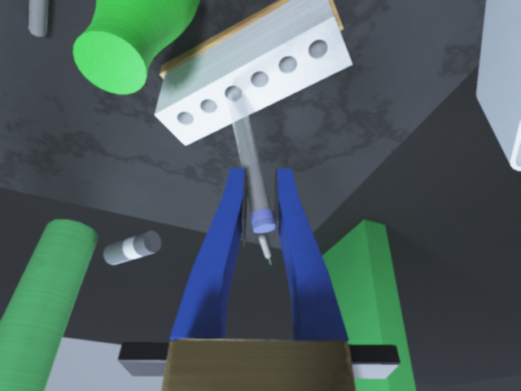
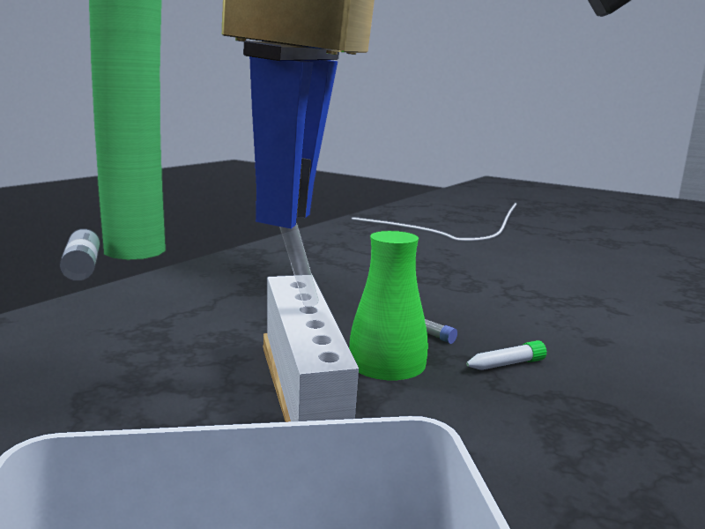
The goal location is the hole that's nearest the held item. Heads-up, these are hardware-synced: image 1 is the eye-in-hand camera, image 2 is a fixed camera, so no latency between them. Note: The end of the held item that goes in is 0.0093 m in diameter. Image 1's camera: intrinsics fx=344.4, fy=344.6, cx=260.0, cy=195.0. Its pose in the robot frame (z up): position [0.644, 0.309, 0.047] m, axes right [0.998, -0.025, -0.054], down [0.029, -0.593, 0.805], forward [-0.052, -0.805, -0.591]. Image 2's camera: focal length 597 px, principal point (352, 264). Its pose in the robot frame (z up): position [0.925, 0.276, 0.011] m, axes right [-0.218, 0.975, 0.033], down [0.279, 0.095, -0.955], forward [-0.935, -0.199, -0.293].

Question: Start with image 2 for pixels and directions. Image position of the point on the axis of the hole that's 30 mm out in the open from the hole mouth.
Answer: (310, 261)
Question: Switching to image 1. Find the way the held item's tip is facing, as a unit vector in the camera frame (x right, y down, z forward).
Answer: [-0.20, -0.89, 0.42]
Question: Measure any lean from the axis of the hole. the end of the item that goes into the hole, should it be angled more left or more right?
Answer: right
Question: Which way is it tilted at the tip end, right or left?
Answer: left
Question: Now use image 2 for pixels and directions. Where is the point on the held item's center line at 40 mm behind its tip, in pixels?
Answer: (293, 241)
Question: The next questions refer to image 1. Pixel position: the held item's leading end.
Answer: (235, 96)
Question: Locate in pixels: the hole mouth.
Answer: (233, 93)
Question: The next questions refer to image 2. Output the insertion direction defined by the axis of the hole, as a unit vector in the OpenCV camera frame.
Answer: [-0.06, 0.92, 0.38]
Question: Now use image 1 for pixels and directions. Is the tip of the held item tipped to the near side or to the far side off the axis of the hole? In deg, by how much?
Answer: Near side, 13°
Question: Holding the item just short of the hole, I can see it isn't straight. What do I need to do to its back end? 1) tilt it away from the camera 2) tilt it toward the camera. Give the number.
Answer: 2
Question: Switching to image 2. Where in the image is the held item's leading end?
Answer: (311, 302)
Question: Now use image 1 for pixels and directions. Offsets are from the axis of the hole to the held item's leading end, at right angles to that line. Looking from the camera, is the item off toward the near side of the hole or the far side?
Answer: Near side
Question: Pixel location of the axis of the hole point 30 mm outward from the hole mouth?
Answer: (232, 128)
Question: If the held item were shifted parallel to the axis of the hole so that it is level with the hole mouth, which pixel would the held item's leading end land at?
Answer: (235, 91)
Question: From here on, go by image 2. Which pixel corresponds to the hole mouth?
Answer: (308, 309)
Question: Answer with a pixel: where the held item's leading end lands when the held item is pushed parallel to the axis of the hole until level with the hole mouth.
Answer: (311, 311)
